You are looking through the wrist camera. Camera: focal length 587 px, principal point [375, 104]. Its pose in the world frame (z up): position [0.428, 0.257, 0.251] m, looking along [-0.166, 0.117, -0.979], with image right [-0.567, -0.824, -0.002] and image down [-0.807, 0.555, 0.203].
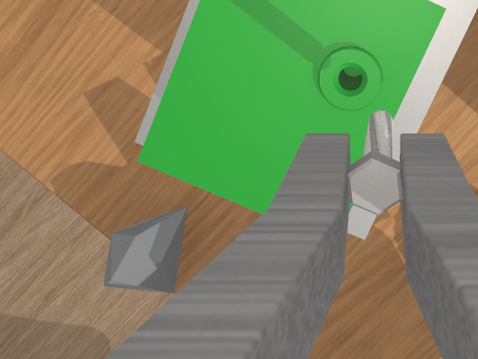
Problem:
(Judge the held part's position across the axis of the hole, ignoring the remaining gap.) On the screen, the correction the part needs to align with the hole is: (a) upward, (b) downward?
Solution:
(a) upward
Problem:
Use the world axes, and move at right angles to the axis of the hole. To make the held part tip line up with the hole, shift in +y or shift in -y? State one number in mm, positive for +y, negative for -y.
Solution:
+1.7
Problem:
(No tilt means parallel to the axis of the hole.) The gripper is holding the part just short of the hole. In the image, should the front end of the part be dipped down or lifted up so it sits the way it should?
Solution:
down
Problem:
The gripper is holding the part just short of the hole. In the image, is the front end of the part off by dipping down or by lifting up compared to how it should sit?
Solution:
up
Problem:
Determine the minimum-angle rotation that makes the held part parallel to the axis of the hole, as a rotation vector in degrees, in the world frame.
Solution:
[3, 1, 0]
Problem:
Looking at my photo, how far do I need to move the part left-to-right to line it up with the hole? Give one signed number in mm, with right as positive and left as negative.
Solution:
-6.7 mm
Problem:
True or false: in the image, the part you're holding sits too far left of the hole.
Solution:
False
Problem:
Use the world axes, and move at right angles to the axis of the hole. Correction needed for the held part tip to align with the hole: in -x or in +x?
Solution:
+x
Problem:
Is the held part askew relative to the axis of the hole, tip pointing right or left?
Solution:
Right
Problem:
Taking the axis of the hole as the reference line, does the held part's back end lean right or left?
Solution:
Left
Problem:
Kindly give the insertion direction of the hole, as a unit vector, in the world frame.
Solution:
[0.00, 0.00, -1.00]
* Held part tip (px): [381, 121]
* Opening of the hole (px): [350, 79]
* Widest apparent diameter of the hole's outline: 25 px
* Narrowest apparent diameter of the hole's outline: 24 px
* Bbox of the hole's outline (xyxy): [337, 67, 362, 91]
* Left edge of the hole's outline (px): [337, 79]
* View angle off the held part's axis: 17°
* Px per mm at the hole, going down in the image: 4.6
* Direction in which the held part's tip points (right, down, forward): [0.04, -0.26, 0.97]
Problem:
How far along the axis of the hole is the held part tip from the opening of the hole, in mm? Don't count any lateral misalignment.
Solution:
Can't tell exactly when looking along the axis: probably 1 to 15 mm. A side view would help.
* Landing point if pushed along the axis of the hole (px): [380, 109]
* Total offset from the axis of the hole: 9.4 mm
